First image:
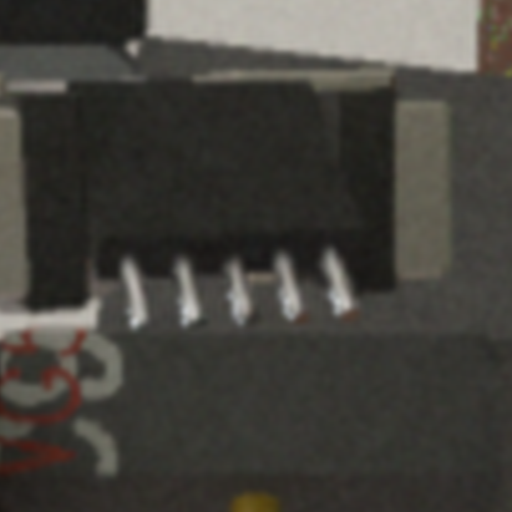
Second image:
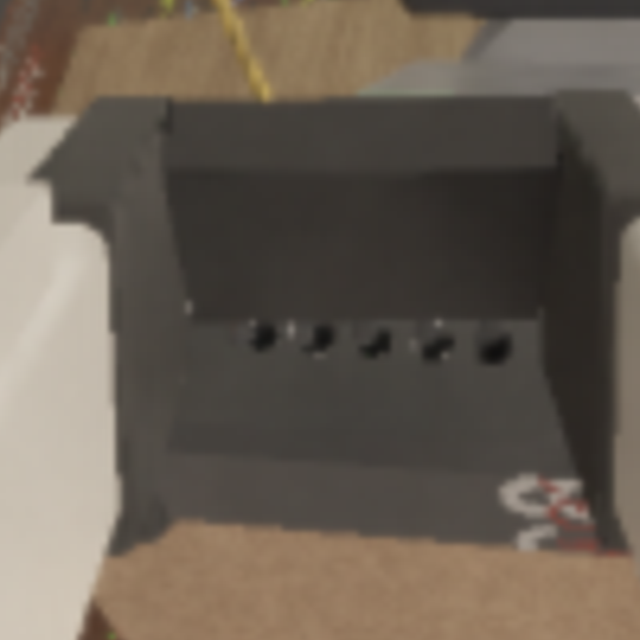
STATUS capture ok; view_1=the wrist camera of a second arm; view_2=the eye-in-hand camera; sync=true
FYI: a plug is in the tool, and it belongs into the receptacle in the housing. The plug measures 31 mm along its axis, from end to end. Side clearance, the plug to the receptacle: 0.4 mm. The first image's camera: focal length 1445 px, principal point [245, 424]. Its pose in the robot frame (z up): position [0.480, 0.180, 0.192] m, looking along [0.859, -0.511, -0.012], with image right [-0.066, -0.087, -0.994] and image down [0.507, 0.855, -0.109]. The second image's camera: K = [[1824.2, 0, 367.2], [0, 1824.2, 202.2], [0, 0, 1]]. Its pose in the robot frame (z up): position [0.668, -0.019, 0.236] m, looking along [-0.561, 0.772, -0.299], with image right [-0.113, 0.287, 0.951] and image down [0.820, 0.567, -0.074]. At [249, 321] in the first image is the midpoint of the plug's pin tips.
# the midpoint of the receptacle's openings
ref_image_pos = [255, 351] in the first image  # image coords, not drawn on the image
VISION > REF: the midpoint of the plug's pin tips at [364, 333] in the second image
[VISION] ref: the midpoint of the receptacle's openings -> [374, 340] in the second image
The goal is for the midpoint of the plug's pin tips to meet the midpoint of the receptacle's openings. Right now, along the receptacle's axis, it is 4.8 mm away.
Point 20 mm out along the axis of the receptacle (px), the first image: [254, 182]
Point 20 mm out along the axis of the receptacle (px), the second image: [321, 205]
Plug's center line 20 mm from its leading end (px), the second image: [363, 215]
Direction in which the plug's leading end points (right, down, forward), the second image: [0.00, 0.49, 0.87]
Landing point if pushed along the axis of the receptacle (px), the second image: [376, 363]
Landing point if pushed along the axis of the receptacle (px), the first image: [249, 364]
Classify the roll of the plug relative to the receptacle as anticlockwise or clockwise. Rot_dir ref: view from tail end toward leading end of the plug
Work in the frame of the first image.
Anticlockwise
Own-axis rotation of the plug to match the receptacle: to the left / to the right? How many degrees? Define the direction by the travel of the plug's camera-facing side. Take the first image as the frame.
10.4° left
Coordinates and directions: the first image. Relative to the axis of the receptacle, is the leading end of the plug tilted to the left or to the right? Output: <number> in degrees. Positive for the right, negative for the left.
12.4
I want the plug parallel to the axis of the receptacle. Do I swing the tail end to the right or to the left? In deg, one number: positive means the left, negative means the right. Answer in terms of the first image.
-12.4
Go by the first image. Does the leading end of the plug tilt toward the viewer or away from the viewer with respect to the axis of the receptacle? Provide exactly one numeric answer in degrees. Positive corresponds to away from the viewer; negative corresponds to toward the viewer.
-4.2
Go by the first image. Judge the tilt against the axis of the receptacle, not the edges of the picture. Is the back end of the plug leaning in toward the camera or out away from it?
away
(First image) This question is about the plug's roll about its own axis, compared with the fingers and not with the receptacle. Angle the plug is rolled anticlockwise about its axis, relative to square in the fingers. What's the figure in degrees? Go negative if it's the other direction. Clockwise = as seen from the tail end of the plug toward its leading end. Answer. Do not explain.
0.0
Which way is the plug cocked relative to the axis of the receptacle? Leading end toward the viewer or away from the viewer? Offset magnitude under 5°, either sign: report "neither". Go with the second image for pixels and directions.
Away
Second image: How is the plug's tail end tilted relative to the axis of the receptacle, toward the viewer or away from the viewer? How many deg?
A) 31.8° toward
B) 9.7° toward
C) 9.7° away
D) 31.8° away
B
